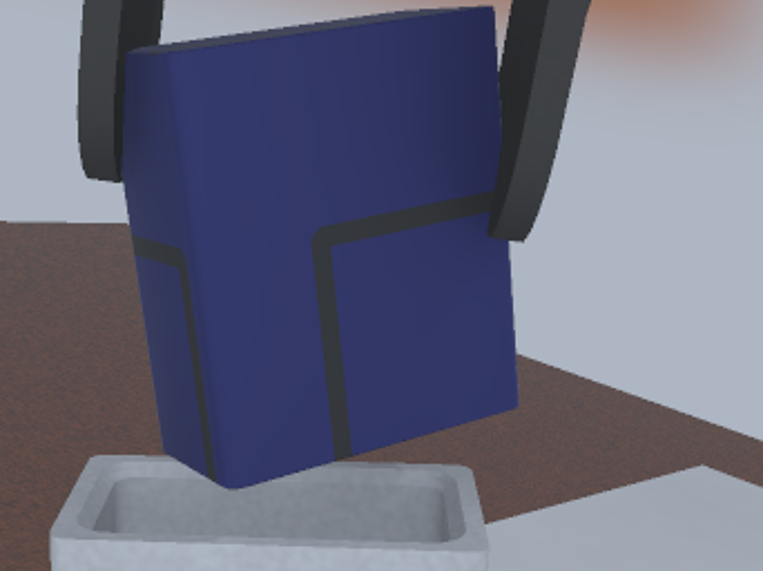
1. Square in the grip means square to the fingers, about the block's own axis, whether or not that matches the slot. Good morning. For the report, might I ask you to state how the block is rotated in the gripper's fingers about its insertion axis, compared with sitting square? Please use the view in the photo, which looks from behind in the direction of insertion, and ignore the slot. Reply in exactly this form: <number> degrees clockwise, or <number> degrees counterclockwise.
31 degrees counterclockwise
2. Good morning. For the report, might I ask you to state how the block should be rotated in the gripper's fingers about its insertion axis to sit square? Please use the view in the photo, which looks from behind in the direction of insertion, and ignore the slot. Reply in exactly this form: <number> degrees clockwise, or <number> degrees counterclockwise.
31 degrees clockwise
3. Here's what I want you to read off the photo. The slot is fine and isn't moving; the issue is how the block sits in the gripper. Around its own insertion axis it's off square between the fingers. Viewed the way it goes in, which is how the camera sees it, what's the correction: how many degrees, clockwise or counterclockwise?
31 degrees clockwise
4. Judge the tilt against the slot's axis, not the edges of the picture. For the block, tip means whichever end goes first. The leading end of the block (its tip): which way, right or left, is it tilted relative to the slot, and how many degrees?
Right, 7°
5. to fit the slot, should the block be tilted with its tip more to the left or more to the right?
left
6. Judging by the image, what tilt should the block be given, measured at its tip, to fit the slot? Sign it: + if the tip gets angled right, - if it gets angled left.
-7°
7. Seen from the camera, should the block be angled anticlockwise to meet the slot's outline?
No
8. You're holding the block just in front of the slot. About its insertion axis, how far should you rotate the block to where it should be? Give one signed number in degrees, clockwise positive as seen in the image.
+31°
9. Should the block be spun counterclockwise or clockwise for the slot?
Clockwise
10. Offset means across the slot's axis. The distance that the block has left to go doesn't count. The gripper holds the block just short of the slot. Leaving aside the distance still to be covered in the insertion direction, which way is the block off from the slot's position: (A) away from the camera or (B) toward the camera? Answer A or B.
A
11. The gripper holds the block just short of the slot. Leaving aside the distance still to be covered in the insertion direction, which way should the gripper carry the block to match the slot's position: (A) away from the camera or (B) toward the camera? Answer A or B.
B
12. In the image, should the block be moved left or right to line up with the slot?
Left
